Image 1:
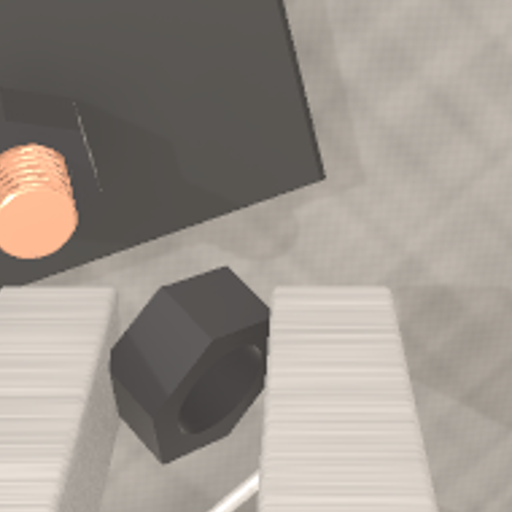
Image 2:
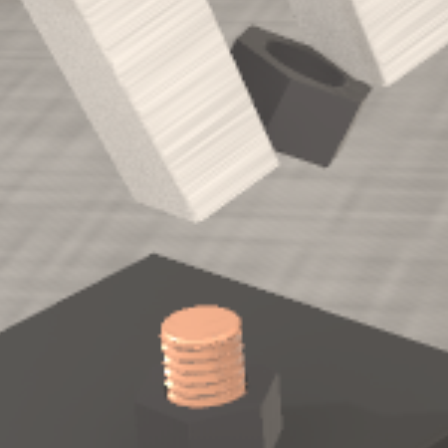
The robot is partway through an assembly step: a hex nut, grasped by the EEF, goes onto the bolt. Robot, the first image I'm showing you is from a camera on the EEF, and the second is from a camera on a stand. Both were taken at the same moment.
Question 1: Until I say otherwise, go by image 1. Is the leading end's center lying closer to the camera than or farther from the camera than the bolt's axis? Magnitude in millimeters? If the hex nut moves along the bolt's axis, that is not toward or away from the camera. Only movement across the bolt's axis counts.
2.4 mm farther
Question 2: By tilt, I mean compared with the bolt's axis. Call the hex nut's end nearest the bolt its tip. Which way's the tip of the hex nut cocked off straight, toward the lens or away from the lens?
Toward
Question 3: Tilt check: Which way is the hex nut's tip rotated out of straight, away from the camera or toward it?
The tip is rotated 17.9° toward the camera.
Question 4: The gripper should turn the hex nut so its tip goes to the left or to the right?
So the tip goes to the right.
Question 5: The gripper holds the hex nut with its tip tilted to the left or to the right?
The tip is tilted to the left.
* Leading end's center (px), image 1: [168, 335]
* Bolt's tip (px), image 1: [34, 224]
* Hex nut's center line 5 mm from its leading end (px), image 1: [206, 375]
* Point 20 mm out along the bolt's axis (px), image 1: [59, 367]
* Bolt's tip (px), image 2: [200, 323]
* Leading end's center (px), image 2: [273, 129]
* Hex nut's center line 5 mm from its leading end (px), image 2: [296, 81]
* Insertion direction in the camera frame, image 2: [0.11, 0.82, 0.56]
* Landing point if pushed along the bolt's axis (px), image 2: [285, 296]
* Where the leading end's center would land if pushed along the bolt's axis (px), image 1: [134, 218]
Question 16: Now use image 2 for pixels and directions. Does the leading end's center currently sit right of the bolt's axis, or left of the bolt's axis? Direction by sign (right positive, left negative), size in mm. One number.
8.4
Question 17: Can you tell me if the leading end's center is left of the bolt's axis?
No
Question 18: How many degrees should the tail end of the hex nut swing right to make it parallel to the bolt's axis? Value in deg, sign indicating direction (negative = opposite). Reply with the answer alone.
-29.9
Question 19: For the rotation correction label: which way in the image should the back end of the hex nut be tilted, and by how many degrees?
Left, 29.9°
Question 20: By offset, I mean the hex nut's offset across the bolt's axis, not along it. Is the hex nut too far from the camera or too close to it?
Too far from the camera, by 4.0 mm.
